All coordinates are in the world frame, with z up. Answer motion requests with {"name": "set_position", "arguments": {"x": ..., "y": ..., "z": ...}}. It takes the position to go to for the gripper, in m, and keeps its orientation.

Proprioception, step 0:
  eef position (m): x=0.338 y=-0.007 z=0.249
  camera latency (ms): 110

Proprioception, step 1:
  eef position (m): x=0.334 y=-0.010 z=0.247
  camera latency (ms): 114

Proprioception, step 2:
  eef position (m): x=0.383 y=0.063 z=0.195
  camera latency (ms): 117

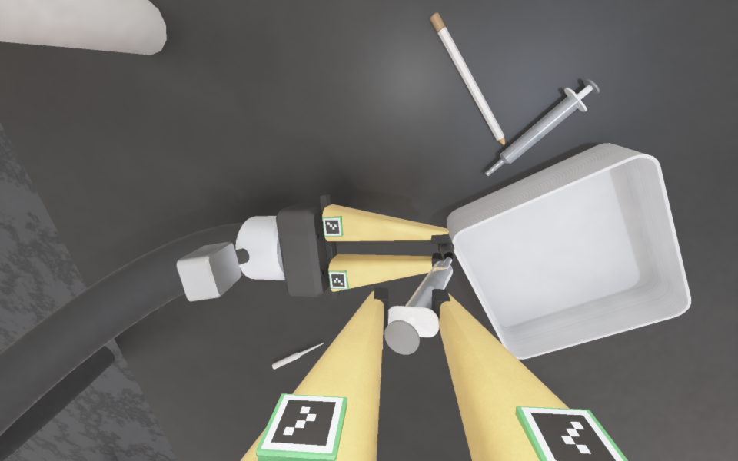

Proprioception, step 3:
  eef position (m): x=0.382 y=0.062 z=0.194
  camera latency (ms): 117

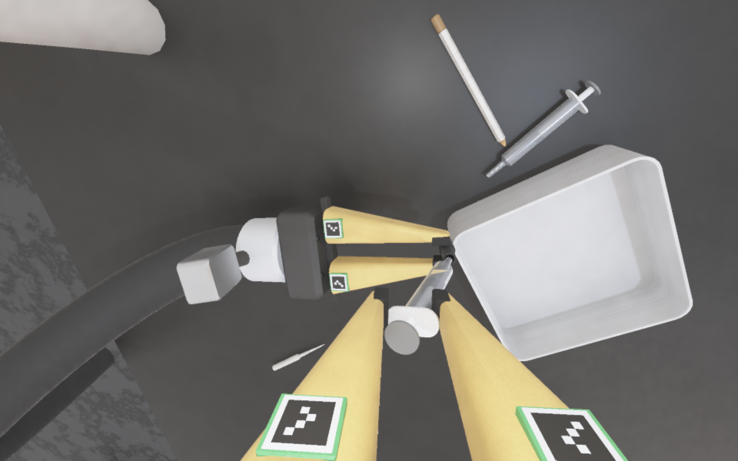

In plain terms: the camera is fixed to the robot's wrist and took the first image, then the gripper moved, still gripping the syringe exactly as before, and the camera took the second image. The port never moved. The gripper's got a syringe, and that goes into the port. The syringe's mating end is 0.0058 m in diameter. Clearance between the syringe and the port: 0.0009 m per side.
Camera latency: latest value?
117 ms
